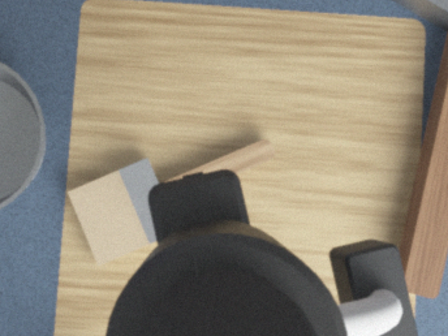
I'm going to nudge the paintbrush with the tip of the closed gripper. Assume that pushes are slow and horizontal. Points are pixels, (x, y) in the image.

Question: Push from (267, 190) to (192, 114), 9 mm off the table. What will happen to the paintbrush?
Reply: It slides, and turns counterclockwise by about 40° (seen from above).
